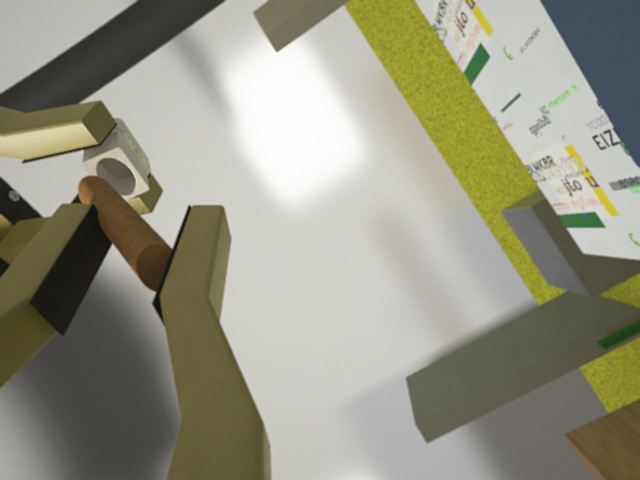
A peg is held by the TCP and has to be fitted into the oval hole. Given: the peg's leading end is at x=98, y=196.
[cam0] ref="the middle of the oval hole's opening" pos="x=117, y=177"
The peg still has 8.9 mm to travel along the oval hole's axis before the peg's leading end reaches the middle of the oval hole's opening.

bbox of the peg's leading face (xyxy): [77, 175, 117, 216]
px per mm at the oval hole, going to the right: 3.2
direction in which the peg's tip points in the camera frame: [-0.66, -0.42, 0.62]
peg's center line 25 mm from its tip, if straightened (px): x=96, y=241
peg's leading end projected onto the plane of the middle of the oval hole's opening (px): x=99, y=183
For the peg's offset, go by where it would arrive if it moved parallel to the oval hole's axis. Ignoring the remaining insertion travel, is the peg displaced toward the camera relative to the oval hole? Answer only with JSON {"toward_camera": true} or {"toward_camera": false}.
{"toward_camera": false}
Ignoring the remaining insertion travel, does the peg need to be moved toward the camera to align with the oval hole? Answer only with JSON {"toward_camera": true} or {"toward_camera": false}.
{"toward_camera": true}
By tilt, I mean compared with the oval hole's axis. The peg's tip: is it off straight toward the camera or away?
Away, by 11°.
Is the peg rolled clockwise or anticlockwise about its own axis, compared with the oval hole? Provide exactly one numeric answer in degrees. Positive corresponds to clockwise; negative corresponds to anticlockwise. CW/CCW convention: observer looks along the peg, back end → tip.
6
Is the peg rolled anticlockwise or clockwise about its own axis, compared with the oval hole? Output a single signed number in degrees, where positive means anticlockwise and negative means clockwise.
-6
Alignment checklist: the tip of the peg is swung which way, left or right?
left
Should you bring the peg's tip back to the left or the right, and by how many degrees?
The right, 16°
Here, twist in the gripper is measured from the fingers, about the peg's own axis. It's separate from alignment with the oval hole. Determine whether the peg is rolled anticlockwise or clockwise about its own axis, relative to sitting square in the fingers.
anticlockwise
